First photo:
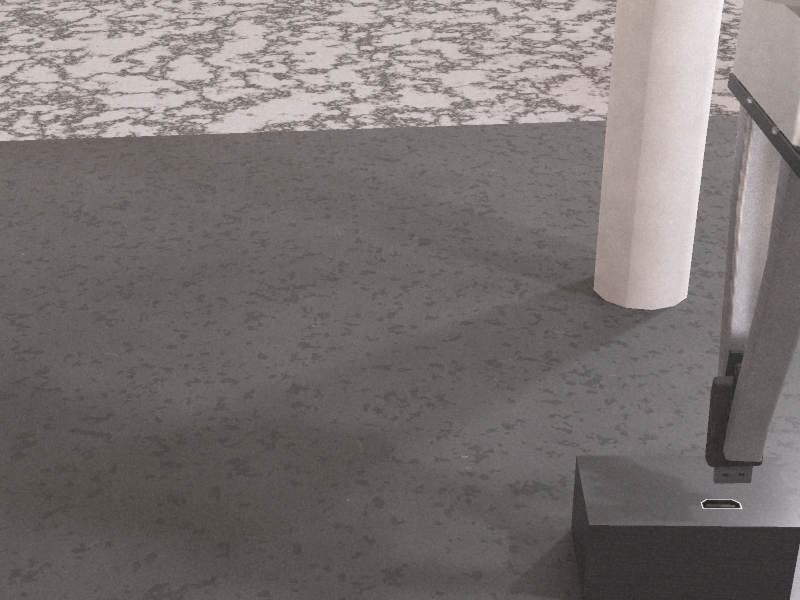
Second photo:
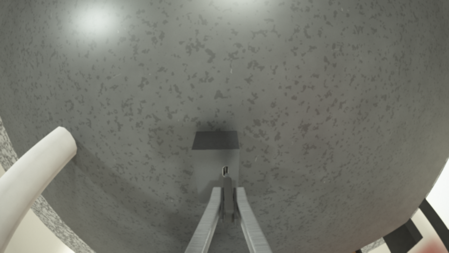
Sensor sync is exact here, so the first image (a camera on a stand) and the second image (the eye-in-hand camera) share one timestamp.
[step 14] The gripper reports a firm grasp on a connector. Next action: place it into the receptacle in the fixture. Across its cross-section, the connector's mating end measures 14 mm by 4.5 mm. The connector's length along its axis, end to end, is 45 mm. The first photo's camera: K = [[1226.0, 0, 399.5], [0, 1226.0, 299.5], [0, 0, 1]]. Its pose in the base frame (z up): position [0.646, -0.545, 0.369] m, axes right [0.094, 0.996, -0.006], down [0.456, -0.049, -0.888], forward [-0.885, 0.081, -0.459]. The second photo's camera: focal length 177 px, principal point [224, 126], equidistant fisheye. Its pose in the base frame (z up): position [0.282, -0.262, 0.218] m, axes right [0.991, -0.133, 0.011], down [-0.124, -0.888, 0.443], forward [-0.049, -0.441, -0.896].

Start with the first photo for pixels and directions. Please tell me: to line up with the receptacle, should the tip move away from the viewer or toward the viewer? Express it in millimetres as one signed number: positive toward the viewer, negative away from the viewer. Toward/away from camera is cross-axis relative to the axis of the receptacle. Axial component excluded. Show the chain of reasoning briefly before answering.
The first photo: tip at [731, 480], receptacle at [720, 504]
The second photo: tip at [226, 177], receptacle at [225, 171]
Let g be the gap along the axis, d the offset away from the first photo's camera, and s the offset to the right in the first photo
s ≈ 2.7 mm
In the first photo it looks 9.7 mm out along the axis: 0.81 g + 0.58 d = 9.7
In the second photo it looks 1.2 mm across the axis (right is positive): -0.96 d + 0.29 s = 1.2
Solving: g = 12.3 mm, d = -0.4 mm
=> -0.4
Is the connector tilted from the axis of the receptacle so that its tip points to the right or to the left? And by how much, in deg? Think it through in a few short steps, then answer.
Tip at [731, 480]
10 mm back along its center line: [733, 459]
If it were straight, that would be at [734, 458]
The difference has a component of 0.8 px to the left
At about 2.72 px/mm, that's 0.8 / 2.72 = 0.3 mm
Its back end leans asin(0.3 / 10) = 2° that way, so its tip points to the right
=> right, 2°
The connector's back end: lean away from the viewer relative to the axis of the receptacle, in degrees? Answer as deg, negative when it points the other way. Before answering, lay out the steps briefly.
Tip at [731, 480]
10 mm back along its center line: [733, 459]
If it were straight, that would be at [734, 458]
The difference has a component of 0.5 px toward the viewer
At about 1.44 px/mm, that's 0.5 / 1.44 = 0.3 mm
Its back end leans asin(0.3 / 10) = 2° that way, so its tip points away from the viewer
=> -2
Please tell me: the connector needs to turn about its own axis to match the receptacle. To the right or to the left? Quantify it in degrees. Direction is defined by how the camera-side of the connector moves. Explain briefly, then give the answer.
Across its tip, its midline runs from [713, 480] to [749, 479]
Matched to the receptacle, that would run from [713, 480] to [749, 479]
So it's rolled about 0°
=> 0°
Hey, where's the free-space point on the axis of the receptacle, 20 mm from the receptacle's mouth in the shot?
[726, 461]
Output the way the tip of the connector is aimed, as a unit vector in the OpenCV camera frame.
[0.05, 0.88, 0.48]
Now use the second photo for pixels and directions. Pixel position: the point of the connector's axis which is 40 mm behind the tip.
[229, 211]
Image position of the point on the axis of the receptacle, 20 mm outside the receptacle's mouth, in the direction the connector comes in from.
[225, 185]
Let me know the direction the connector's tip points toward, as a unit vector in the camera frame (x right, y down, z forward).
[-0.04, -0.48, 0.88]
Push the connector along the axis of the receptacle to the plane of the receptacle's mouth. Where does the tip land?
[226, 169]
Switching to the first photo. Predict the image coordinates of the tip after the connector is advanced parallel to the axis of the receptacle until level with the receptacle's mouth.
[727, 505]
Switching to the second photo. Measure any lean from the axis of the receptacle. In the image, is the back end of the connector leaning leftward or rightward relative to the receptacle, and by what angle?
Rightward, 2°
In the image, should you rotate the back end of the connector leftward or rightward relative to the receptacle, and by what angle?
Leftward, 2°
